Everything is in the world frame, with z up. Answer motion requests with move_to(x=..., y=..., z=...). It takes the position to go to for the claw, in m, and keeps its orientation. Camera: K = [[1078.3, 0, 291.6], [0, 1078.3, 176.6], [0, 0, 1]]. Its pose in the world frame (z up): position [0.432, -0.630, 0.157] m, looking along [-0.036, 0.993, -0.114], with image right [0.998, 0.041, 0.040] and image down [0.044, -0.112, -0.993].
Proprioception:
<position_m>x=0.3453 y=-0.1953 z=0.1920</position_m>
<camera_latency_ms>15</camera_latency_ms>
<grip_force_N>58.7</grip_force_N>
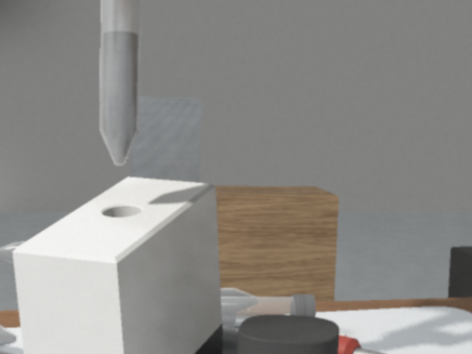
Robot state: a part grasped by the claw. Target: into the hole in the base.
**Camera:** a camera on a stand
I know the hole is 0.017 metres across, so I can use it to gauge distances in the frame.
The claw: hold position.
move_to(x=0.3453, y=-0.1953, z=0.1920)
